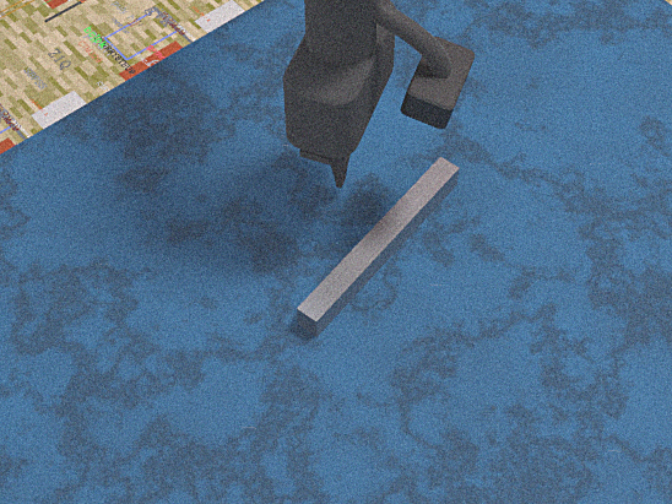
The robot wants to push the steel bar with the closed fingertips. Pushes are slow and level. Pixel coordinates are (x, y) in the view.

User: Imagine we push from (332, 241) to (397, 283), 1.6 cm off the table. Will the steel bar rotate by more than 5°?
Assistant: Yes.
